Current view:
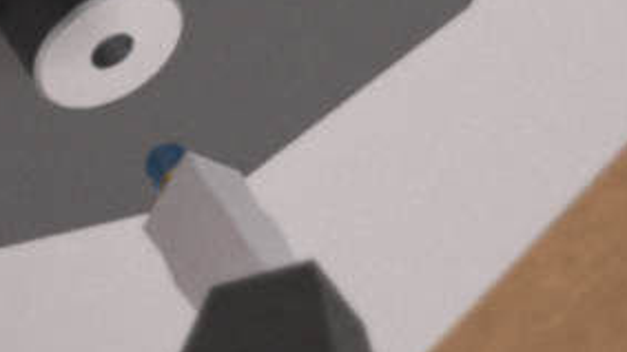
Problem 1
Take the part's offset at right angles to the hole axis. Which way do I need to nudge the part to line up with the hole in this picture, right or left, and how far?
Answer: Right, 1 mm
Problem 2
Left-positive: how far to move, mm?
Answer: -1 mm
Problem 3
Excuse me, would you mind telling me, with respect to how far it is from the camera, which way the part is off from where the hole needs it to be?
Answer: Too far from the camera
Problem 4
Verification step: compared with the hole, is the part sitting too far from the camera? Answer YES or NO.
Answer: YES
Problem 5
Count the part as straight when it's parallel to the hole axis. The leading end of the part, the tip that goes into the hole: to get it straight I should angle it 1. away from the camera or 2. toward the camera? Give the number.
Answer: 2
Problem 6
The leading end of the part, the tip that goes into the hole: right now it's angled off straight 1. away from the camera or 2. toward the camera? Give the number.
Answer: 1
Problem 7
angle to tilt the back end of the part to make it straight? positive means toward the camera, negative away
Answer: -24°
